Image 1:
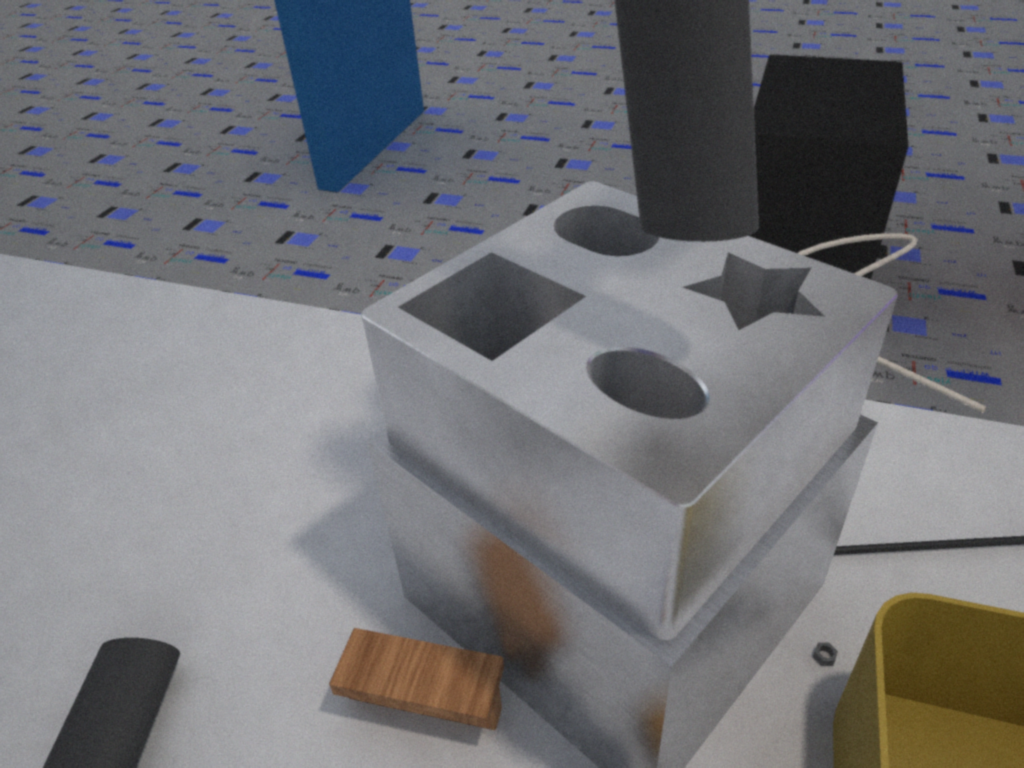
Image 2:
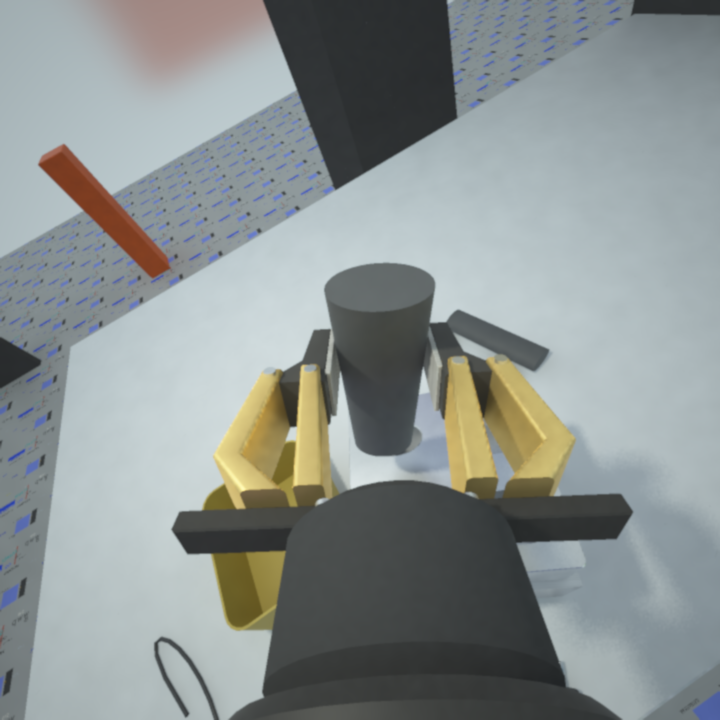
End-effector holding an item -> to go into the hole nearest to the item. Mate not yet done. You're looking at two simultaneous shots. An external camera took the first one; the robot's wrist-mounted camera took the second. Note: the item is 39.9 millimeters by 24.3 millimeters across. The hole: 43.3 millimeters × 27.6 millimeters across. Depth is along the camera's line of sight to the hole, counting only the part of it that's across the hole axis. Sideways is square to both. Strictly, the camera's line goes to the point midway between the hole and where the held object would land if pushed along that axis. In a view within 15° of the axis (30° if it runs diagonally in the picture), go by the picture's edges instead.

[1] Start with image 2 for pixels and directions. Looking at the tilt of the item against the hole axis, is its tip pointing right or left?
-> Left
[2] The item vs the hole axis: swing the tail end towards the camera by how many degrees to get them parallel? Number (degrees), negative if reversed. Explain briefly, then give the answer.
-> Tip at x=383, y=439
50 mm back along its center line: x=382, y=407
If it were straight, that would be at x=361, y=406
The difference has a component of 10.6 px closer to the camera
At about 1.45 px/mm, that's 10.6 / 1.45 = 7.3 mm
Its tail end leans asin(7.3 / 50) = 8° that way, so its tip points farther from the camera
So: -8
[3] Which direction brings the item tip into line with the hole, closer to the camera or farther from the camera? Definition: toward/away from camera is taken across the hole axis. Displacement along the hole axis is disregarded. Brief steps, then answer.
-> Image 2: tip at x=383, y=439, hole at x=395, y=438
Image 1: tip at x=697, y=226, hole at x=646, y=380
Let g be the gap along the axis, d the offset away from image 2's camera, and s the offset to the right in image 2
s ≈ -8.5 mm
In image 2 it looks 3.8 mm out along the axis: 0.44 g + 0.9 d + 0.03 s = 3.8
In image 1 it looks 48.4 mm out along the axis: 0.76 g - 0.64 d + 0.12 s = 48.4
Solving: g = 48.8 mm, d = -19.3 mm
So: Farther
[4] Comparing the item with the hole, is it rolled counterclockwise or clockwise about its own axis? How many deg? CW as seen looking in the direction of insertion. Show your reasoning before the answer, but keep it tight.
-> Across its tip, its midline runs from x=355, y=441 to x=411, y=438
Matched to the hole, that would run from x=355, y=441 to x=411, y=437
So it's rolled about 2° clockwise
So: Clockwise, 2 deg
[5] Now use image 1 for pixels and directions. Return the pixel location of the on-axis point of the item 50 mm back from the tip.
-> x=683, y=53
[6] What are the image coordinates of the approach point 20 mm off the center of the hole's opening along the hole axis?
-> x=649, y=332
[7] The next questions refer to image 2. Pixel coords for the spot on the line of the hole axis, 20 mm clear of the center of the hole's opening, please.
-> x=390, y=428
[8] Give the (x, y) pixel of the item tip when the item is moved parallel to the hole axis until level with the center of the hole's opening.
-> x=398, y=463
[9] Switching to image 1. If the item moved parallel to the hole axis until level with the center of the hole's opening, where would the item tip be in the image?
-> x=683, y=350
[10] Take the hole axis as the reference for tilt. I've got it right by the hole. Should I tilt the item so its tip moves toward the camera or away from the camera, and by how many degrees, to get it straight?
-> Tip away from the camera, 10°
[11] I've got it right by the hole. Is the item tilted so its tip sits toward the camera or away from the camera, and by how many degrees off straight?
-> Tip toward the camera, 10°
